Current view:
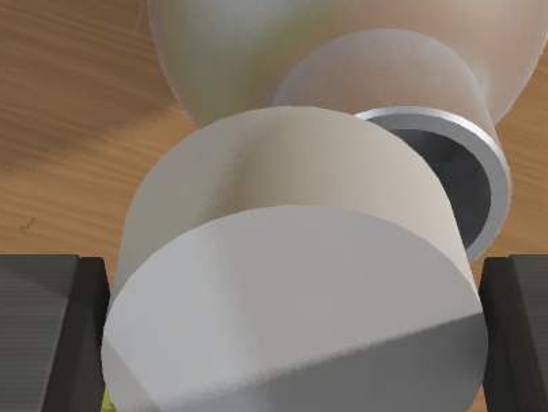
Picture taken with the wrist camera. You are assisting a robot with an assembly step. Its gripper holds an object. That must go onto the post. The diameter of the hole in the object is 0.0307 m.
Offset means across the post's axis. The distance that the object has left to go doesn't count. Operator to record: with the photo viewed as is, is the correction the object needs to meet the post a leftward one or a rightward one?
Rightward
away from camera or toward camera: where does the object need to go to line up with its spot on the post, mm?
away from camera, 6 mm
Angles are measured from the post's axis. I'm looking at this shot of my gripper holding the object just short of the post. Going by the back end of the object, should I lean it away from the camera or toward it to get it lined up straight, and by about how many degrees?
Away from the camera, 6°
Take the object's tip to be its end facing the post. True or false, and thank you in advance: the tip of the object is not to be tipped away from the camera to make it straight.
True
